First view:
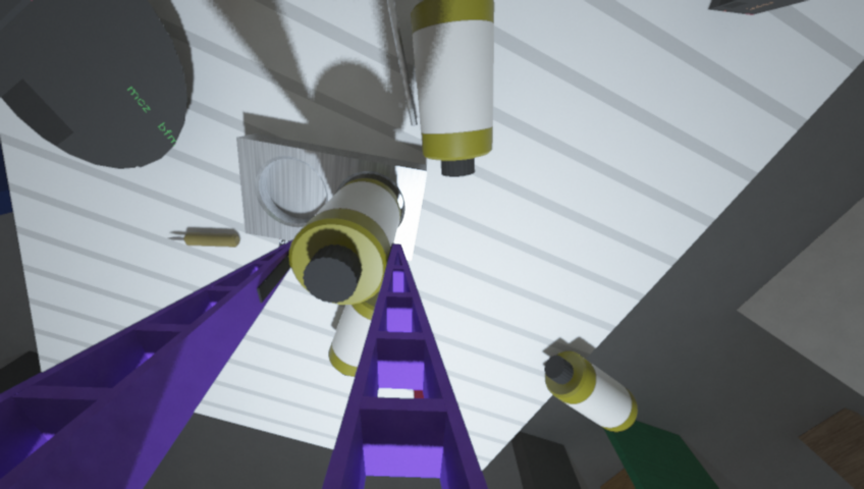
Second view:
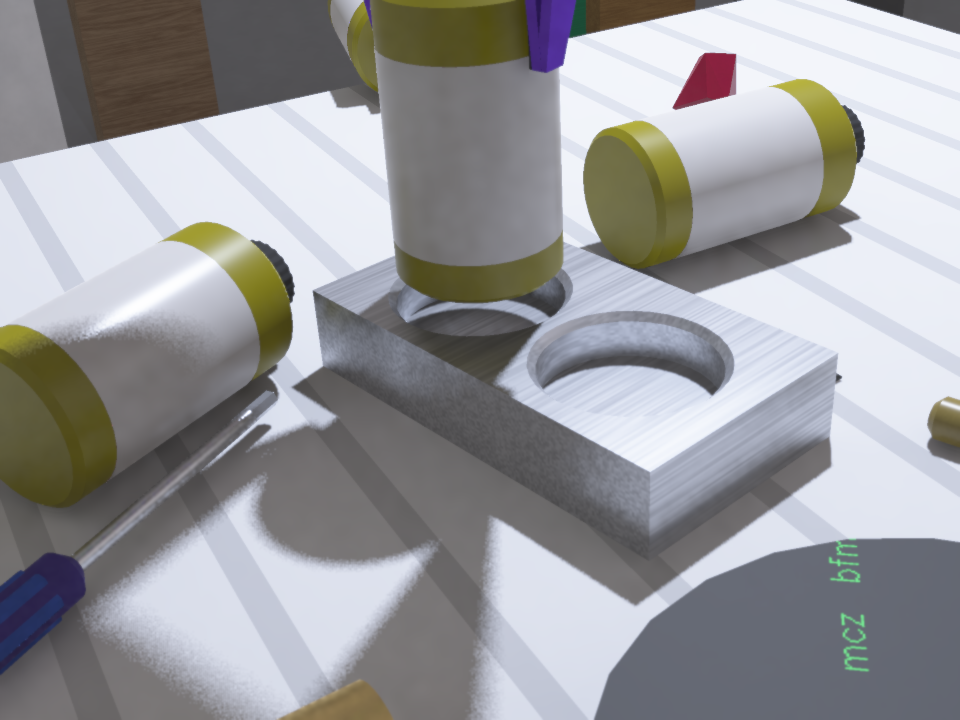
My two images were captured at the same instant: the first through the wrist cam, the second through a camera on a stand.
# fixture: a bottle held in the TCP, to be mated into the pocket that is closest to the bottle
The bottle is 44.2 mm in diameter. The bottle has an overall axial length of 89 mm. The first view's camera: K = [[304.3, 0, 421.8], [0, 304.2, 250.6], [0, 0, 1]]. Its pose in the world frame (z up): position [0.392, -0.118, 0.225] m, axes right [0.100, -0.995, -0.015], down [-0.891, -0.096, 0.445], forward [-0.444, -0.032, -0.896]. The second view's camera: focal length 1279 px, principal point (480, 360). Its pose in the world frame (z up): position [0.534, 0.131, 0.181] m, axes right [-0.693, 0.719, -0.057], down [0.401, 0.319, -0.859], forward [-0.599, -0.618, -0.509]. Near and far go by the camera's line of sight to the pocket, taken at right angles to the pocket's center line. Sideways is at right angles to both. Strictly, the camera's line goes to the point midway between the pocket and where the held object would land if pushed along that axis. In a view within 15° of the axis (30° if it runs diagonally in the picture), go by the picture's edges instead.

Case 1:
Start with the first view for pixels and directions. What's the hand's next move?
It's lined up and straight, so push it straight in.
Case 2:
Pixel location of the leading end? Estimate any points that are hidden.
(368, 210)
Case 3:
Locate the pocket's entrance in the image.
(370, 207)
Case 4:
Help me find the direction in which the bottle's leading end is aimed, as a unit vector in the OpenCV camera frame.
[0.02, -0.44, 0.90]
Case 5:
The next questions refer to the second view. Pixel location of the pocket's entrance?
(480, 290)
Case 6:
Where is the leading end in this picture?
(480, 267)
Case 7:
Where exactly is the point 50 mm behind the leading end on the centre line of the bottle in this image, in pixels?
(469, 83)
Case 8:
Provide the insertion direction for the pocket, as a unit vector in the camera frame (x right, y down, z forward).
[0.06, 0.86, 0.51]
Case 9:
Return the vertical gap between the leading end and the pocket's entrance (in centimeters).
0.68 cm
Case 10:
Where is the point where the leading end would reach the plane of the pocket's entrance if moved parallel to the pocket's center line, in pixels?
(481, 290)
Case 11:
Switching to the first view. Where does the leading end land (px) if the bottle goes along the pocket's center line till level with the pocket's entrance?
(369, 207)
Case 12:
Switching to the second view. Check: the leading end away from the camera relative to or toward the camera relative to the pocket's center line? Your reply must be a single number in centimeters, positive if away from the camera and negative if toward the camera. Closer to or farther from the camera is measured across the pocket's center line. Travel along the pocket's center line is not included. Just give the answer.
0.00
